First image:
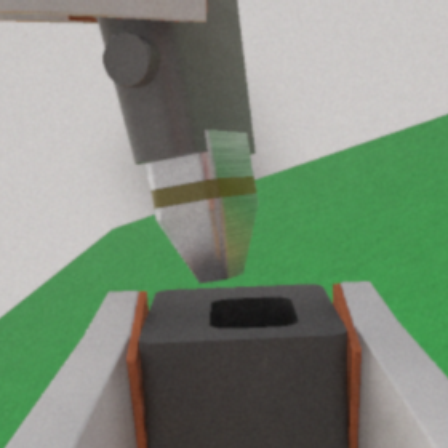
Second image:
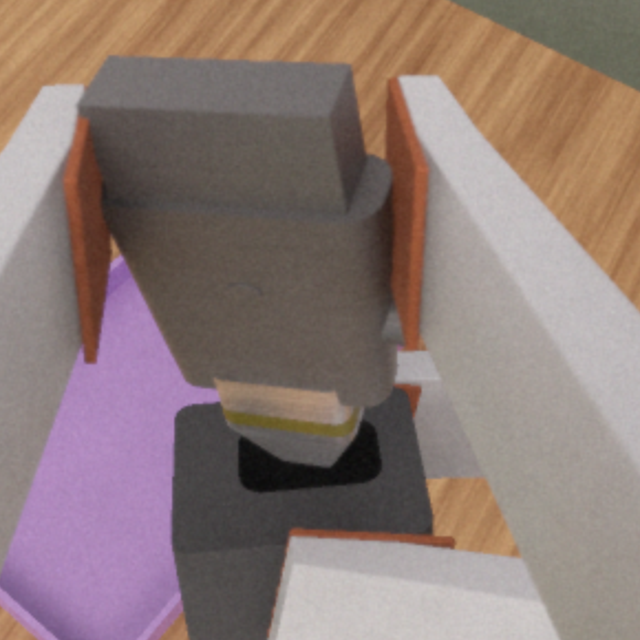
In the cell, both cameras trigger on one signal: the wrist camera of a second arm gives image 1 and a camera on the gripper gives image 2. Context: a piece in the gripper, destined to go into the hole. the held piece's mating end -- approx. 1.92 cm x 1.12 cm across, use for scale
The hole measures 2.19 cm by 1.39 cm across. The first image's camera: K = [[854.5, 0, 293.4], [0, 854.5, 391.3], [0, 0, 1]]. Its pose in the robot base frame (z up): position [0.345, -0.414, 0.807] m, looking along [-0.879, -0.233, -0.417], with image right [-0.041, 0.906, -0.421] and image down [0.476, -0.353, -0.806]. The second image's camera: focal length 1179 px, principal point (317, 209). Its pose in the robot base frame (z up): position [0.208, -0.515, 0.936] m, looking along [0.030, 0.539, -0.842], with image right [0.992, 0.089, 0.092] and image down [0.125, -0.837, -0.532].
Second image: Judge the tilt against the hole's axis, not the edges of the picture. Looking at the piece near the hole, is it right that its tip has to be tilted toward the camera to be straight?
Yes
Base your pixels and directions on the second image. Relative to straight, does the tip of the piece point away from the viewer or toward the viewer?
away
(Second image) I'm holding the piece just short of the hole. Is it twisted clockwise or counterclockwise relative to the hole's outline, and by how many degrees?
Clockwise, 21 degrees.
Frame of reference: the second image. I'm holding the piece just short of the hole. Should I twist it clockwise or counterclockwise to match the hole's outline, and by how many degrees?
Counterclockwise, 21 degrees.
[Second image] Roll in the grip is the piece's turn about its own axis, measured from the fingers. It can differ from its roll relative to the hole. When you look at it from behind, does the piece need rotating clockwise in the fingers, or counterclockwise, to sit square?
counterclockwise
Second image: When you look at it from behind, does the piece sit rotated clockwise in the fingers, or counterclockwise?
clockwise
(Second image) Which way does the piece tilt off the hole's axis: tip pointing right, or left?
Right
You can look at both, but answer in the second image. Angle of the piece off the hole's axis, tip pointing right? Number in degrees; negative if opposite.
7
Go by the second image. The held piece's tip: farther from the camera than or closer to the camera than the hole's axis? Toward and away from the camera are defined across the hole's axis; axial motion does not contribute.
Closer
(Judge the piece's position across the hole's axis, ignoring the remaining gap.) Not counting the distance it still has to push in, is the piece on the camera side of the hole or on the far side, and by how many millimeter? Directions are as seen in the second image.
On the camera side, 4.7 mm.
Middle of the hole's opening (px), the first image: (252, 311)
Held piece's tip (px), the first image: (221, 278)
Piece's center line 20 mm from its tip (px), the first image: (198, 151)
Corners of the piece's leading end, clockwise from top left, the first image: (197, 284), (217, 277), (245, 273), (226, 279)
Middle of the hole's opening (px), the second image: (309, 454)
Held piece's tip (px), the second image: (309, 450)
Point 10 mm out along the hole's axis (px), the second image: (305, 406)
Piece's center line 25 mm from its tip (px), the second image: (280, 339)
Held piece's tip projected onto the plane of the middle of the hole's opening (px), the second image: (311, 476)
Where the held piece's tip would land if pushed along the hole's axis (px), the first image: (223, 313)
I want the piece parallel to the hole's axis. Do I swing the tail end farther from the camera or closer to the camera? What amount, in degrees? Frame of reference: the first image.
7° closer
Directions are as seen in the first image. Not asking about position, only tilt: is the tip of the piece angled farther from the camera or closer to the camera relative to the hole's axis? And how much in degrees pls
7° closer
